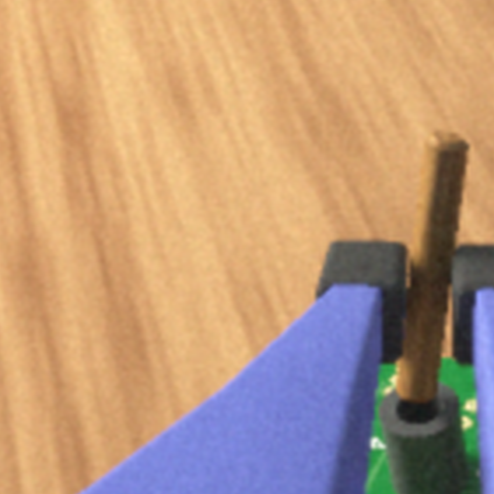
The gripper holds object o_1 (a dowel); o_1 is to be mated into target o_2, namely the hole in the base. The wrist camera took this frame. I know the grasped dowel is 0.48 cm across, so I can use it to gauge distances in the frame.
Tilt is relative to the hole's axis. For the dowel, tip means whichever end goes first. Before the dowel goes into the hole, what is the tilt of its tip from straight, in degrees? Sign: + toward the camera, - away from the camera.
+15°
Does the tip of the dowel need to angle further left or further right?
Further right
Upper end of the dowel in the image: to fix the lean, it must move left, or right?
left
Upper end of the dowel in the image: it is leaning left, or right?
right
